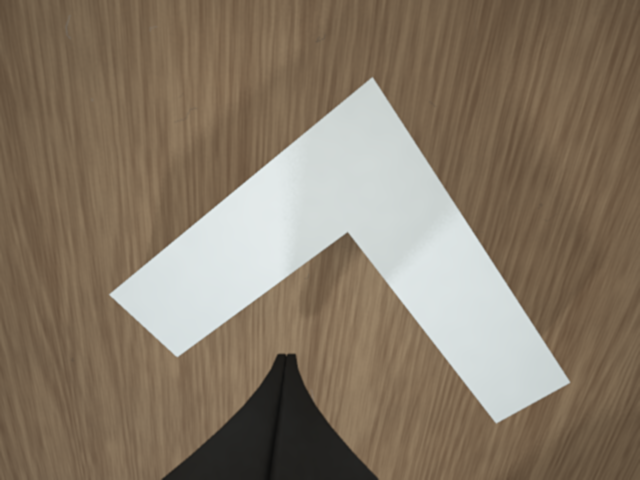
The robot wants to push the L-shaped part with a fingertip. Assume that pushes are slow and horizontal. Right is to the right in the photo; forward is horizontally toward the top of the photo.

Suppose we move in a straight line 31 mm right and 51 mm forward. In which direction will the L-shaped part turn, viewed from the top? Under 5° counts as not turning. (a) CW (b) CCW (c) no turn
c
